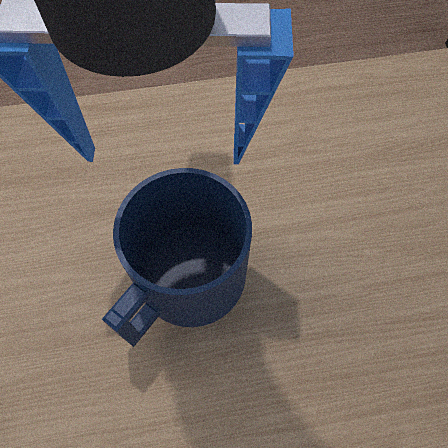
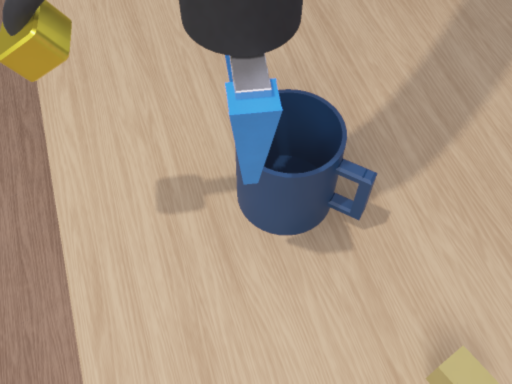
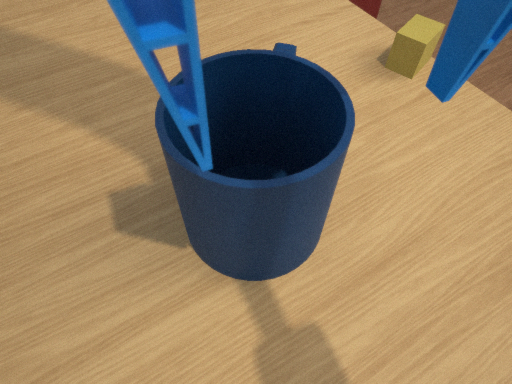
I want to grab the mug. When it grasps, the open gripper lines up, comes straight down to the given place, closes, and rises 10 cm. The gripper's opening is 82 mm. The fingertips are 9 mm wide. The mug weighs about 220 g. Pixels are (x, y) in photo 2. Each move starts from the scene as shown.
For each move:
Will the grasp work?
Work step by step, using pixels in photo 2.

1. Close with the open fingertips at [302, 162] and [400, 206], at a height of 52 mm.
Way in: clear.
The fingers overlap it by 34 mm from their tips.
Width at the pads: 32 mm
Once gripped, the pads press on it about 5° from head-on.
Weight: about 220 g
Center of mass: [293, 172], 45 mm horizontally from the middle of where it's gripped
The pads can hold that.
Answer: Yes

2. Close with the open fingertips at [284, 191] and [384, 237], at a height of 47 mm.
Way in: clear.
The fingers overlap it by 39 mm from their tips.
Width at the pads: 6 mm
Once gripped, the pads press on it about 5° from head-on.
Weight: about 220 g
Center of mass: [293, 172], 35 mm horizontally from the middle of where it's gripped
The pads can hold that.
Answer: Yes

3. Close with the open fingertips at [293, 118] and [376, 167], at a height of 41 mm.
Way in: clear.
The fingers overlap it by 46 mm from their tips.
They only catch its edge, so the first finger pushes it aside.
Answer: No
